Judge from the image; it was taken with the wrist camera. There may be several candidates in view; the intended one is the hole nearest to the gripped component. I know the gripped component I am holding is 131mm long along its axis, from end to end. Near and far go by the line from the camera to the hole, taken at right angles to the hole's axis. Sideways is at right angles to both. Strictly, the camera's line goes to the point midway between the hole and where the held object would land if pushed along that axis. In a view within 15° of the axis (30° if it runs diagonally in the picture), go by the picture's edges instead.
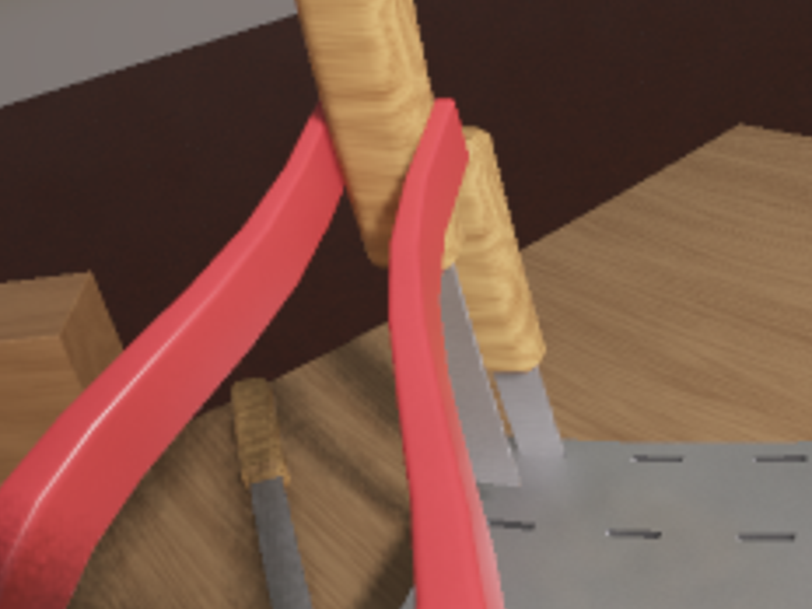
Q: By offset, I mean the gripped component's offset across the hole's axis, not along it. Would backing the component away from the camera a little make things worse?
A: No

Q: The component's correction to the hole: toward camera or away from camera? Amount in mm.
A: Away from camera, 5.0 mm.

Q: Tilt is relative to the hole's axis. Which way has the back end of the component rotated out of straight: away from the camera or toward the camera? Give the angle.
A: Toward the camera, 17.1°

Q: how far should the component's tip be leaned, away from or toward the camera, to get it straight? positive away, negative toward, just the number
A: -17.1°
